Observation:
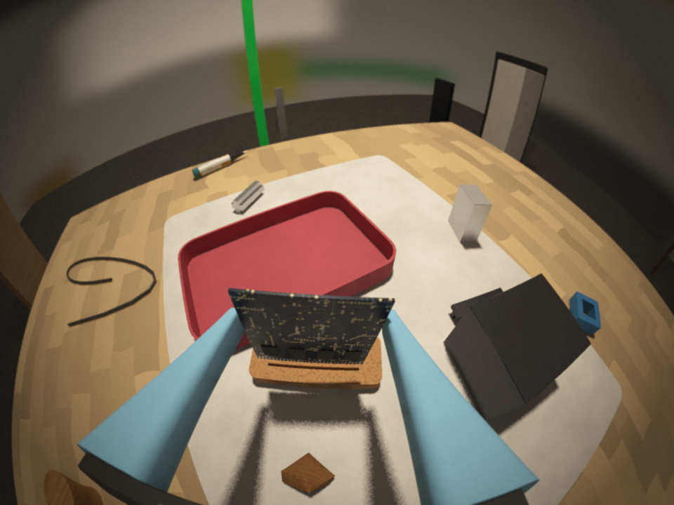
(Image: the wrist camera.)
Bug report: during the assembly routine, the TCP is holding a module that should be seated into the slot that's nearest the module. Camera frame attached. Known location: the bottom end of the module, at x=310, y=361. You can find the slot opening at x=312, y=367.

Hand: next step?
Swing the module's upper end 5° left and 2° away from the camera, pivoting on its lower end. Shift the module 4.0 mm away from the camera. Then guide it straight in.
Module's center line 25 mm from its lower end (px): x=310, y=344
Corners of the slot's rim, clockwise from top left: x=268, y=362, x=358, y=367, x=358, y=370, x=268, y=365
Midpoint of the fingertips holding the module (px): x=310, y=322
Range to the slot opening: 17.5 cm
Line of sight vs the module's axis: 19°
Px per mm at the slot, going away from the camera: 1.4
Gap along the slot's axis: 23.3 mm
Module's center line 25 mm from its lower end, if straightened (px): x=304, y=344
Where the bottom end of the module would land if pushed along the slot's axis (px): x=313, y=373
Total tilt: 6°
